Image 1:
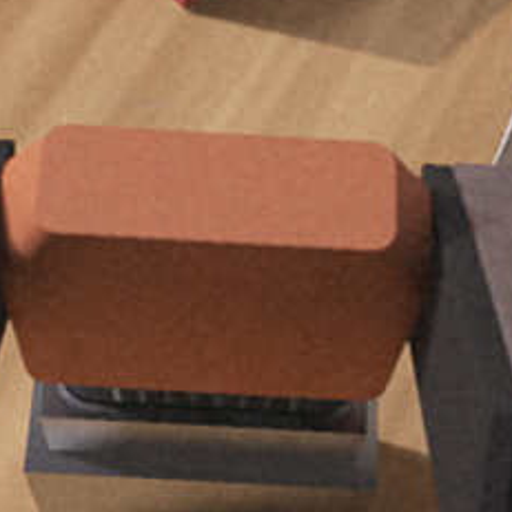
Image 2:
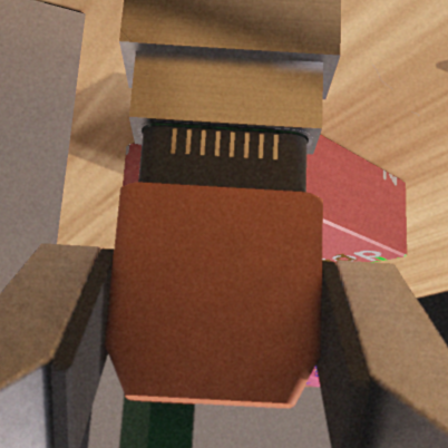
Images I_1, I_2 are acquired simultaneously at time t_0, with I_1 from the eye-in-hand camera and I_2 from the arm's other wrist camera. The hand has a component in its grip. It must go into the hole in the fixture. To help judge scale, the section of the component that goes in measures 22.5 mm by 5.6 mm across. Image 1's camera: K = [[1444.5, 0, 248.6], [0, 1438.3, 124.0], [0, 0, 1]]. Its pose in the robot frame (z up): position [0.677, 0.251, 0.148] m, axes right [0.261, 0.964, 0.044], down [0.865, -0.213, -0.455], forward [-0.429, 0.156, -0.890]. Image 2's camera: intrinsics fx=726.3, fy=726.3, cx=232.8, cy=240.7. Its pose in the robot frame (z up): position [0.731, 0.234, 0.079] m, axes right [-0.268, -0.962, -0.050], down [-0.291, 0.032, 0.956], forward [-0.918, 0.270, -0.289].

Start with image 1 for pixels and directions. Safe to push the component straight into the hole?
Yes. It's lined up and straight, so push it straight in.
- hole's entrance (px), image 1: (206, 373)
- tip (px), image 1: (206, 372)
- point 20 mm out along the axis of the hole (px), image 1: (212, 283)
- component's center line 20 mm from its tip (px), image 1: (211, 282)
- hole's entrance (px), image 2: (225, 136)
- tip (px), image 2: (225, 137)
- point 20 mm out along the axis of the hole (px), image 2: (216, 278)
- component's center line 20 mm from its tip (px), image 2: (217, 279)
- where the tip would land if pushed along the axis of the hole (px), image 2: (225, 136)
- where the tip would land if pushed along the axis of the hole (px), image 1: (206, 373)
